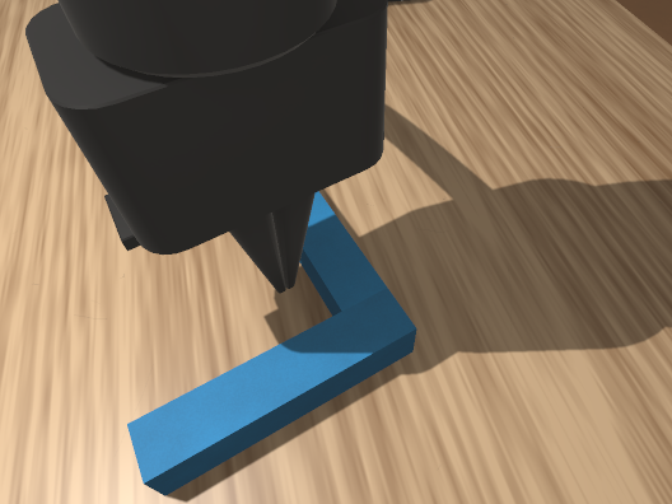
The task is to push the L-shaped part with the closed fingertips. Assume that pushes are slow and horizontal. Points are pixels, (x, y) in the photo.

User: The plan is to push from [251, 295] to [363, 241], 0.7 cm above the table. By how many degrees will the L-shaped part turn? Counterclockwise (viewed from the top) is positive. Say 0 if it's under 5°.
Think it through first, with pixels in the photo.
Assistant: In the photo, it goes mostly right.
The center of mass is at [300, 309]. Projected to the push's height, it's at [302, 314].
The push's line passes above the center of mass.
Pushing right, above the center of mass, turns it clockwise.
Answer: -17
